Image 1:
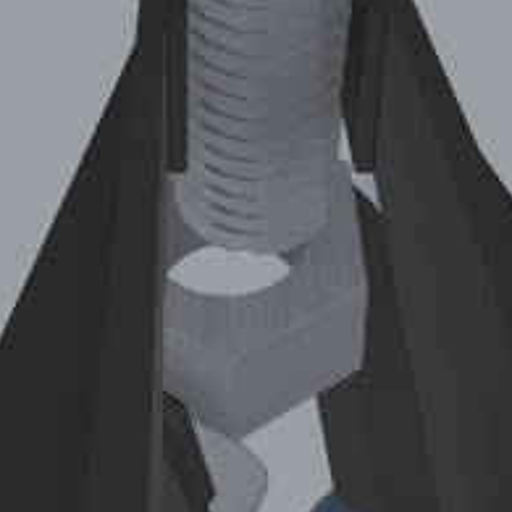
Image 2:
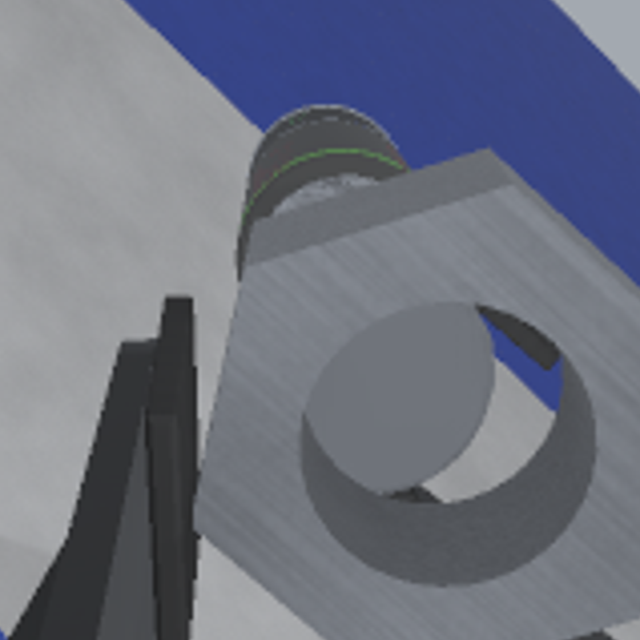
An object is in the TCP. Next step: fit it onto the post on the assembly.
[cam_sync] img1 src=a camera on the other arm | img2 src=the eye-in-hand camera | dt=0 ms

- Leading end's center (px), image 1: (226,224)
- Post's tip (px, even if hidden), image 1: (253,191)
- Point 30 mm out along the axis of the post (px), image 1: (246,307)
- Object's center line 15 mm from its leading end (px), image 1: (230,286)
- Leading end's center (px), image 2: (431,379)
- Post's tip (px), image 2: (371,378)
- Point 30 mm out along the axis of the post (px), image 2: (390,460)
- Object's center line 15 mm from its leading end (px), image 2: (443,427)
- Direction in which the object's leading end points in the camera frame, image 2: [-0.01, -0.22, 0.98]
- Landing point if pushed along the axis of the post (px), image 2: (429,373)
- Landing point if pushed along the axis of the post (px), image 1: (227,212)
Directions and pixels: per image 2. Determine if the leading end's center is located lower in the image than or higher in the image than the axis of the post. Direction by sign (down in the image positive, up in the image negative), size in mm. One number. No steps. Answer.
-0.5
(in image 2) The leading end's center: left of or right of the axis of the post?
Right
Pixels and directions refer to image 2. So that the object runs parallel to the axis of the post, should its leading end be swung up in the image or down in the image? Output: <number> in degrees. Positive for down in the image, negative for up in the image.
3
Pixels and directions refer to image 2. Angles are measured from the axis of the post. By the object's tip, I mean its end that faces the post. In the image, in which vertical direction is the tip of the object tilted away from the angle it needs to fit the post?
Up
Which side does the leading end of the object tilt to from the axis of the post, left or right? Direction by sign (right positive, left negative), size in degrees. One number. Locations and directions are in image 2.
1
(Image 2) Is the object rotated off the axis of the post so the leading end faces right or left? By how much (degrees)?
1° right
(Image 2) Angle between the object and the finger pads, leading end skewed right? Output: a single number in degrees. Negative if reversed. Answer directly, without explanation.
0
